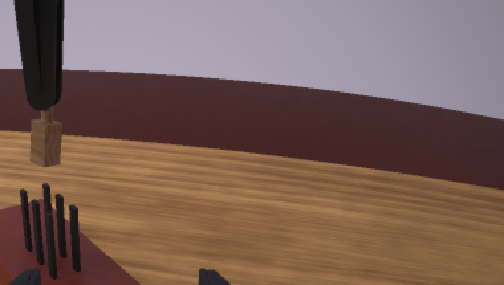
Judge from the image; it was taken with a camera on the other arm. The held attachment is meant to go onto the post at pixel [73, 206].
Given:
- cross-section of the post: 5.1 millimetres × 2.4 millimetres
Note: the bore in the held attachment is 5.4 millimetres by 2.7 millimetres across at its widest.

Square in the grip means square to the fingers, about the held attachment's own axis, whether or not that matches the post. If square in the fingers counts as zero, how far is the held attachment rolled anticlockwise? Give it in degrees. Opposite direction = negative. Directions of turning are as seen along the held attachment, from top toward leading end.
-29

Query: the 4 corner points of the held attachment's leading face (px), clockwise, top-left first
[29, 160], [45, 157], [60, 164], [44, 167]

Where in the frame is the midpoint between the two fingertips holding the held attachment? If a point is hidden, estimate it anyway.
[45, 108]

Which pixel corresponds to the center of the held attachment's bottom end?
[44, 162]

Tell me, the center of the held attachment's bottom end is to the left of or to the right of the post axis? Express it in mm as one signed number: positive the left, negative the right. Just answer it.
+13.6

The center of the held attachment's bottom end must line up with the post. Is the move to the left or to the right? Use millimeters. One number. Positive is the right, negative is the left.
+13.6

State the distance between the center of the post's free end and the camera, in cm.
25.9 cm

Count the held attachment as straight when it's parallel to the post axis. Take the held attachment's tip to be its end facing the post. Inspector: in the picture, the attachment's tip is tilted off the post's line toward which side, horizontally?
Left

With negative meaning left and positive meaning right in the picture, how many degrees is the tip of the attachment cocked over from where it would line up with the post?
-6°

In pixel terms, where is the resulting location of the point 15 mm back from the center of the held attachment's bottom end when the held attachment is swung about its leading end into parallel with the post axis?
[43, 136]

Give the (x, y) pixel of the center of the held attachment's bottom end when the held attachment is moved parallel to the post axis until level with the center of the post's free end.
[46, 187]

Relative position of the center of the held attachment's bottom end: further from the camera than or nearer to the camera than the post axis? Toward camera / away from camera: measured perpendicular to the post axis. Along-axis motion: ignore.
further

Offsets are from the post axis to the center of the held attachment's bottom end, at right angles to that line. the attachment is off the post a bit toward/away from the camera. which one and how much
away, 27.3 mm

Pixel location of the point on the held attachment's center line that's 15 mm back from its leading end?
[46, 136]
